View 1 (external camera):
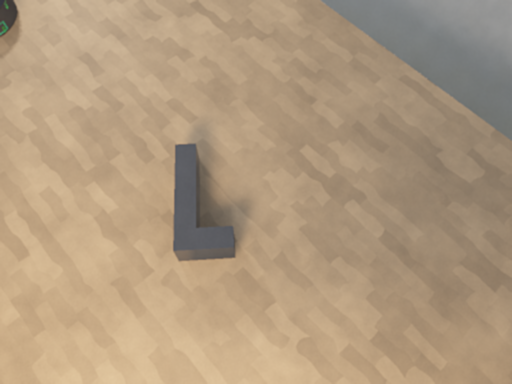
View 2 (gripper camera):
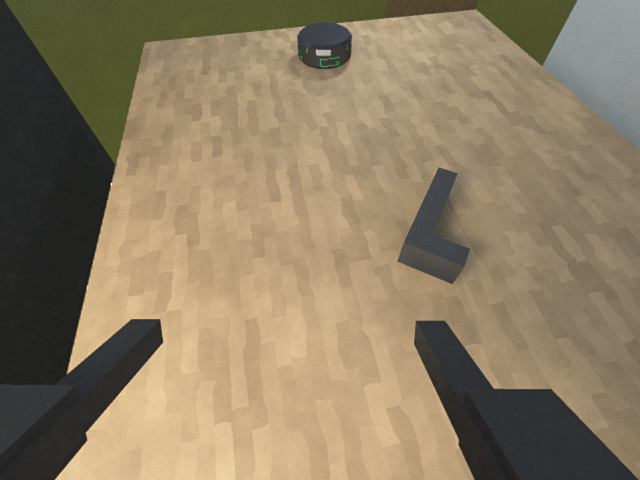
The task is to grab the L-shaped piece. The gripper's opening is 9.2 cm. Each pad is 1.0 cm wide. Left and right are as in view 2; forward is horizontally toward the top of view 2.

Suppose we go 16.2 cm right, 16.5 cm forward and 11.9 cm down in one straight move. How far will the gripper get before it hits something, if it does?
About 24.6 cm
